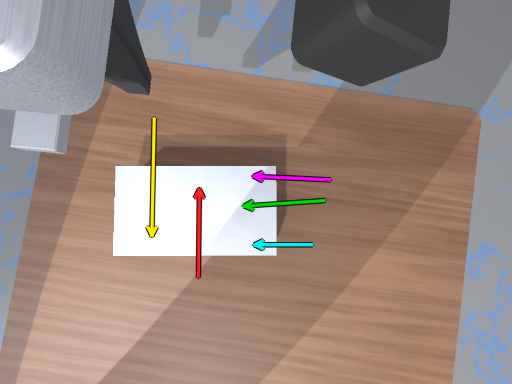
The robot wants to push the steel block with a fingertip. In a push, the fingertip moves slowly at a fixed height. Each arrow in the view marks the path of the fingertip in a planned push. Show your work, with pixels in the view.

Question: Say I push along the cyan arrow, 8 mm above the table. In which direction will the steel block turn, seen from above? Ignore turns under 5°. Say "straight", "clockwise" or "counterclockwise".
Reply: Center of mass: (200, 210)
Path: (312, 244) to (254, 244)
Looking along the push, its line passes 28 mm left of the center of mass.
Pushing on the left turns it clockwise.
Answer: clockwise
